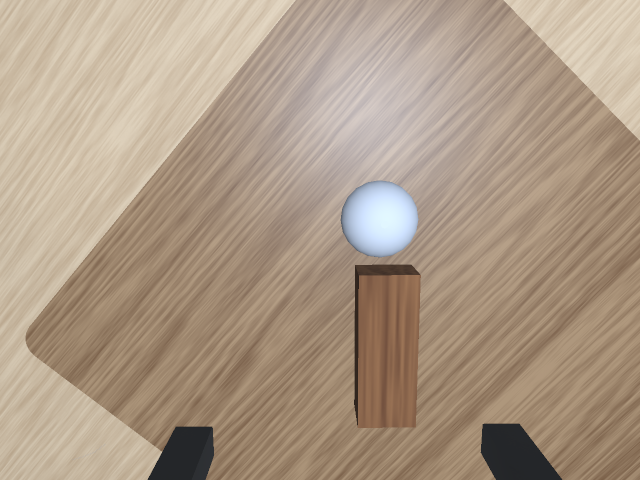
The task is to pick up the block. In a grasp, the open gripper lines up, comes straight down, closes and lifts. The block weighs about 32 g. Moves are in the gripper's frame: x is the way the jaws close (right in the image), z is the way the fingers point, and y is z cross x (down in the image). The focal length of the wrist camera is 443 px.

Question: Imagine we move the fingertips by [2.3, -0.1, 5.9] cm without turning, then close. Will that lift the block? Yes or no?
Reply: No

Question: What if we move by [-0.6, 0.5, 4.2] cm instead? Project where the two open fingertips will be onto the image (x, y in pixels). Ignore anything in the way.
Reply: [222, 391] and [432, 389]

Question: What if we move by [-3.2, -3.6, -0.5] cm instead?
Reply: [106, 349] and [394, 346]
